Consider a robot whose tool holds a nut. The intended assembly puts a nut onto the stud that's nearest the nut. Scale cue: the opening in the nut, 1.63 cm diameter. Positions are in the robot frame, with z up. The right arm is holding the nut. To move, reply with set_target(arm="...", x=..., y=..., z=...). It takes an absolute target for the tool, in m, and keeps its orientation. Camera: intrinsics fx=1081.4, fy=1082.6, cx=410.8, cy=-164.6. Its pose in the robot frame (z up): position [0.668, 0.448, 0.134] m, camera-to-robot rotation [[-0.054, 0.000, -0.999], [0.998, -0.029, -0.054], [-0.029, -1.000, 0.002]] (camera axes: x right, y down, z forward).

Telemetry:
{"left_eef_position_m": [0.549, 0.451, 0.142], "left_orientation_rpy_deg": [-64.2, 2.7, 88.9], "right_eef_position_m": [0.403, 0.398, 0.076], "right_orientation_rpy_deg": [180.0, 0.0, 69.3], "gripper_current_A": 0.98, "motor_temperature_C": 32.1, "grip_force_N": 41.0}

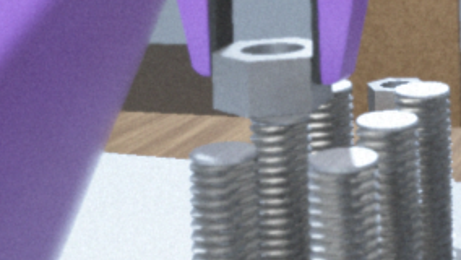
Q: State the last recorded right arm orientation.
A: [180.0, 0.0, 69.3]
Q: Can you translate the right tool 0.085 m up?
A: set_target(arm="right", x=0.403, y=0.398, z=0.161)
